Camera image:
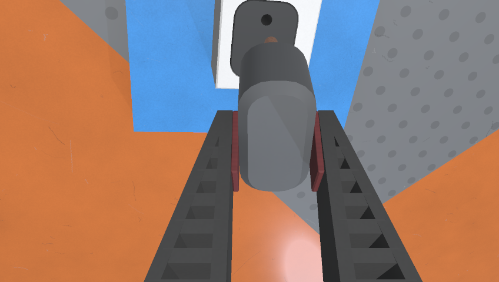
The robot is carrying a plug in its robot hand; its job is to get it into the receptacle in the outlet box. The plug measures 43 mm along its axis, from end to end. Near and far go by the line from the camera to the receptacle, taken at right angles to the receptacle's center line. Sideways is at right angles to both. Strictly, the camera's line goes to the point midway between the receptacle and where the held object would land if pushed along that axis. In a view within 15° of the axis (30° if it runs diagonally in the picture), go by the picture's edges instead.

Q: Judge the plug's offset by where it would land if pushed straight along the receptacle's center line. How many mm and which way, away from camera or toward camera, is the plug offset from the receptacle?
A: 6.2 mm toward the camera.
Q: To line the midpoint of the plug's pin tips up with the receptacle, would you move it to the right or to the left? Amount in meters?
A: 0.0026 m right
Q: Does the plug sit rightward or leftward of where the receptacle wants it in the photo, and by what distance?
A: Leftward, 2.6 mm
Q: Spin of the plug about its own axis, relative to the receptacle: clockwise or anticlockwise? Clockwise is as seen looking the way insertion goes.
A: anticlockwise
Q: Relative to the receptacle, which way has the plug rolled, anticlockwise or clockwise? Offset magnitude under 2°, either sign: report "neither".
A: anticlockwise
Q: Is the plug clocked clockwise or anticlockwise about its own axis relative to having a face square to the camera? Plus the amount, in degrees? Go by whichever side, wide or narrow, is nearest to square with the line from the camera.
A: 5° clockwise
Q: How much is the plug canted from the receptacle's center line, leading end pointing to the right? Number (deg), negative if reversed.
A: 11
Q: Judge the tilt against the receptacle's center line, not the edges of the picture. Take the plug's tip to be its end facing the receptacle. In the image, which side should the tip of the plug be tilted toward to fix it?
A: Left
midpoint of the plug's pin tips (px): (270,68)
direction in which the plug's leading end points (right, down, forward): [0.00, -0.64, 0.77]
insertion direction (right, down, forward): [-0.16, -0.55, 0.82]
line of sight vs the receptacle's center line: 22°
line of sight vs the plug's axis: 28°
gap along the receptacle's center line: 0.0392 m
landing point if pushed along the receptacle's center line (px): (251,33)
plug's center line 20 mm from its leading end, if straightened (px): (283,93)
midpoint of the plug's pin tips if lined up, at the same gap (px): (284,78)
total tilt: 11°
